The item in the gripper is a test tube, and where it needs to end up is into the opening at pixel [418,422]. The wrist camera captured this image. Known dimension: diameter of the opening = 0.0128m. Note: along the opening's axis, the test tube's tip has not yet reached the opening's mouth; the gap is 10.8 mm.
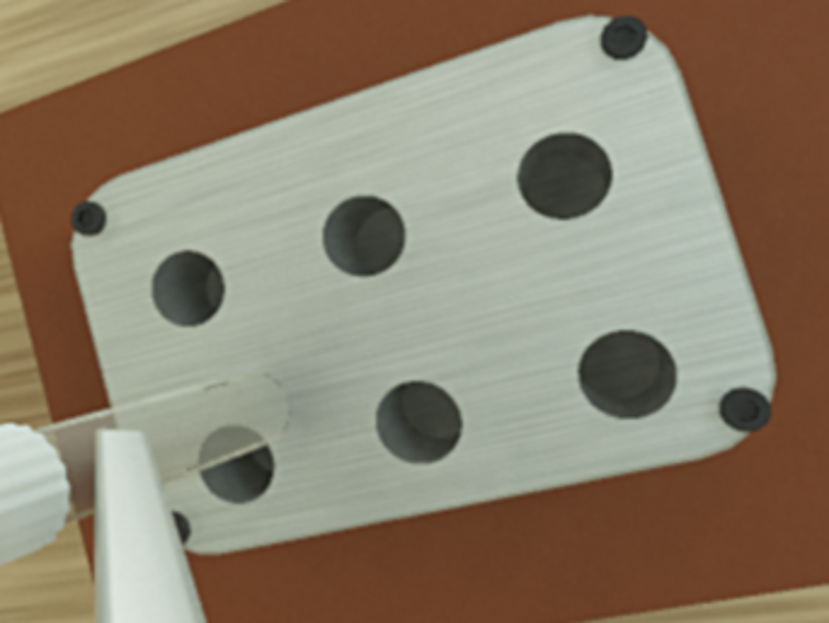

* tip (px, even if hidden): [258, 407]
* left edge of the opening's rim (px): [375, 420]
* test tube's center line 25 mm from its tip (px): [173, 435]
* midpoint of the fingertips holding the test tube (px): [2, 455]
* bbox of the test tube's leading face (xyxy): [228, 374, 289, 439]
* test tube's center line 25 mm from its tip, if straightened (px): [210, 426]
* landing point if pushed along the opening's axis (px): [275, 400]

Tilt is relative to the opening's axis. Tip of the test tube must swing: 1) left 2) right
1

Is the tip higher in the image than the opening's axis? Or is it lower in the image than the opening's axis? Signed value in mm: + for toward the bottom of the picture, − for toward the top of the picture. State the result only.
-2.5

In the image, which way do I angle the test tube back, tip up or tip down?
Tip down

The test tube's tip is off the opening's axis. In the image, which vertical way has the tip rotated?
Up

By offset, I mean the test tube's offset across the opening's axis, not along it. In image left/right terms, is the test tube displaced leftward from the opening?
Yes
